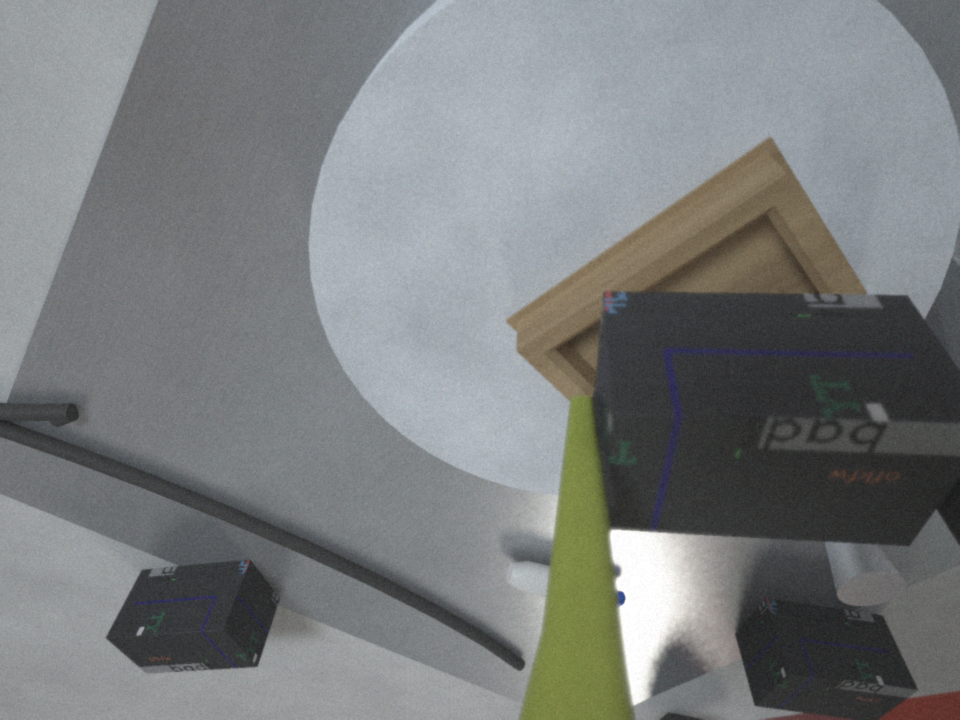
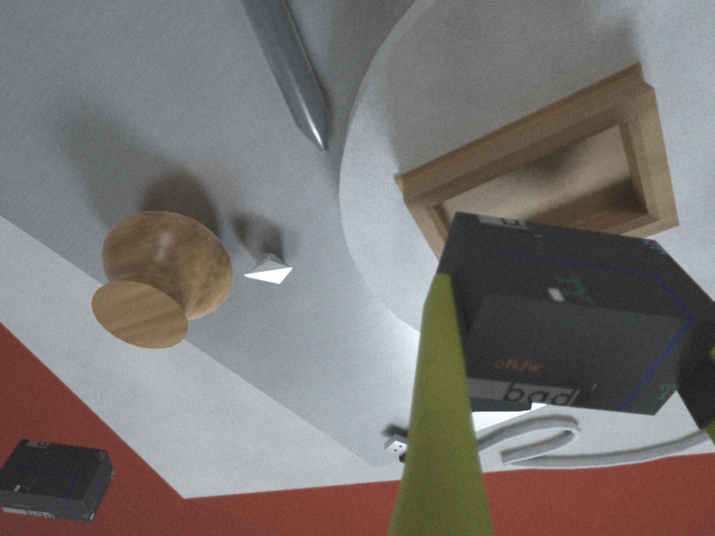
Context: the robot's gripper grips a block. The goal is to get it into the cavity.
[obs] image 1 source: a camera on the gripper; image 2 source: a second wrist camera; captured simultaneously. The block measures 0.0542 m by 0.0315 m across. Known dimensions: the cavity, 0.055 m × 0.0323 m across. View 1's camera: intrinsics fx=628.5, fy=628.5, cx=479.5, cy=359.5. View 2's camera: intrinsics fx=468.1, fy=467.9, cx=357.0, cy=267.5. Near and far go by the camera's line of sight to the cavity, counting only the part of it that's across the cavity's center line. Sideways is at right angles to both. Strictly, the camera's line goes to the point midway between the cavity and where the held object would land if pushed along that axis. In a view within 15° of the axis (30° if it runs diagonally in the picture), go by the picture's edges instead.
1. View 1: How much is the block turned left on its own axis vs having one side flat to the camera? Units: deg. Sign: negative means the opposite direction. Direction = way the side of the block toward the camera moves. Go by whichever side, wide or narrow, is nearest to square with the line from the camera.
-23
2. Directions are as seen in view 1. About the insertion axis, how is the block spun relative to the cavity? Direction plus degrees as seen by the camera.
CW 39°
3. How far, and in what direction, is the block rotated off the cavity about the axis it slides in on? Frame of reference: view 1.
39 degrees clockwise
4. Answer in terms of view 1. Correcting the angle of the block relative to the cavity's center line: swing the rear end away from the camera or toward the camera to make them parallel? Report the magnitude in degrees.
toward, 1°
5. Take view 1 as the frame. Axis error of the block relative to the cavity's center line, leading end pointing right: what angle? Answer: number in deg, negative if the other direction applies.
4
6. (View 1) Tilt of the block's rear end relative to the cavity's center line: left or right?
left
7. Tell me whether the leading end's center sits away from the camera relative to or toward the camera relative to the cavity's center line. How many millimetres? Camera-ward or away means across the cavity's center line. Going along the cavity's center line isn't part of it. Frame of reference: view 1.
toward, 6.5 mm
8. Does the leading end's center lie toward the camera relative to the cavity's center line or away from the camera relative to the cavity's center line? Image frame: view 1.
toward
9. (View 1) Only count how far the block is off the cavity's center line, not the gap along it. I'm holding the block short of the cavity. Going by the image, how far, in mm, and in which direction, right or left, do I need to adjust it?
6.8 mm, left
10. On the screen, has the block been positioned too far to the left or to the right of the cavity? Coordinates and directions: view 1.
It has been positioned too far to the right.
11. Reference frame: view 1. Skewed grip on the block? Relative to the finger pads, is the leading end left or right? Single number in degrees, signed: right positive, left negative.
3
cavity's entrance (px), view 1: [690, 336]
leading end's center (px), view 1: [733, 355]
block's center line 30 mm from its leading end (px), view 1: [768, 473]
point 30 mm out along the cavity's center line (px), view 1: [722, 427]
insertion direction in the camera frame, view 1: [0.05, -0.62, 0.78]
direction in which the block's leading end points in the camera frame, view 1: [0.10, -0.66, 0.74]
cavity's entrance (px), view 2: [541, 213]
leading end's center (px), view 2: [533, 273]
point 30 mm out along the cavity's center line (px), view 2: [572, 278]
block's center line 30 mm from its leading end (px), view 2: [575, 353]
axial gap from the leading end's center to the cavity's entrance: 18.3 mm
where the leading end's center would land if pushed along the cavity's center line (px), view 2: [519, 235]
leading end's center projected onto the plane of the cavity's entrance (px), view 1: [712, 305]
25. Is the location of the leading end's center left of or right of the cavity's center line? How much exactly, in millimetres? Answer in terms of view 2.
left, 8.2 mm
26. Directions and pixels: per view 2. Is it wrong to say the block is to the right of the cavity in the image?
Yes
